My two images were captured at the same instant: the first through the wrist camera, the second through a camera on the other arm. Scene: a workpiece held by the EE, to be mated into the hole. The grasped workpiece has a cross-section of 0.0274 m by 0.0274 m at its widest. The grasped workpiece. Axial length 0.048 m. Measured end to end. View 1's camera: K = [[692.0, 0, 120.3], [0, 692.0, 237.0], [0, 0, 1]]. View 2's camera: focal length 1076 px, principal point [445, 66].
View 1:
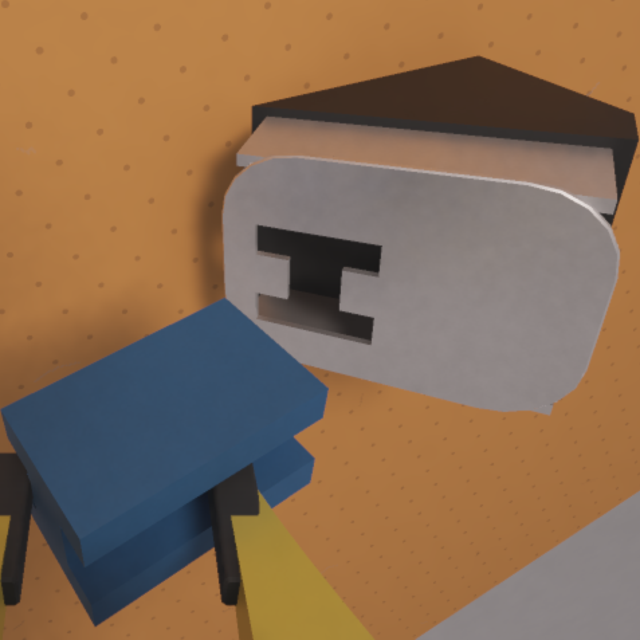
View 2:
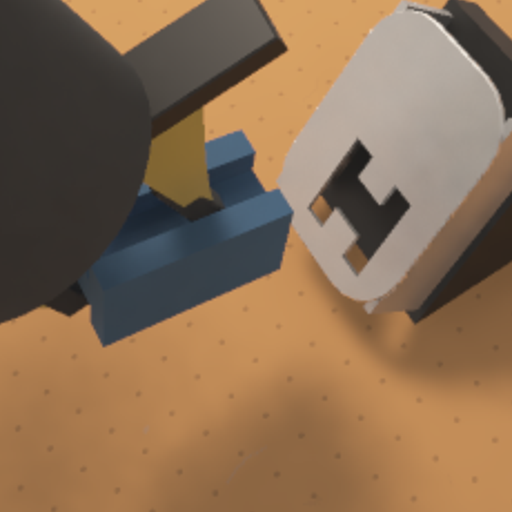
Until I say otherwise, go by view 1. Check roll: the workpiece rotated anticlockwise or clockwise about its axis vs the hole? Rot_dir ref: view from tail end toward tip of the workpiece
Clockwise

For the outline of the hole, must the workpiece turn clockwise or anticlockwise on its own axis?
Anticlockwise

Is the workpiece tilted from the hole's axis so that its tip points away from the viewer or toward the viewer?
Toward

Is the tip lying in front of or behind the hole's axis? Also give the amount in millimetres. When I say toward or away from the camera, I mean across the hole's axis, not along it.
In front, 1 mm

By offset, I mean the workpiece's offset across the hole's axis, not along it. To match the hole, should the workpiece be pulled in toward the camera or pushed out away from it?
Pushed out

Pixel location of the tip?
[267, 389]

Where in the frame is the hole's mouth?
[313, 285]

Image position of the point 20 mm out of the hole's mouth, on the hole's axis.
[288, 338]

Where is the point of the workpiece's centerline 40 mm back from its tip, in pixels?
[87, 494]

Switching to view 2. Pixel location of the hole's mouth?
[357, 206]

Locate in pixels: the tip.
[261, 200]

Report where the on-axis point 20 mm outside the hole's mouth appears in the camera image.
[307, 205]

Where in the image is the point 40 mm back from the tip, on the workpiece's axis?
[110, 260]

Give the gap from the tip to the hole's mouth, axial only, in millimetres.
37 mm

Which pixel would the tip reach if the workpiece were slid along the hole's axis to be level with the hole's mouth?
[356, 202]

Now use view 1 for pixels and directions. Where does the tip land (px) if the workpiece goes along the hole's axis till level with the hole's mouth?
[317, 282]

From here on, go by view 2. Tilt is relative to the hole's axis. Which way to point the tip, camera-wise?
Away from the camera.

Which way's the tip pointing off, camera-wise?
Toward the camera.
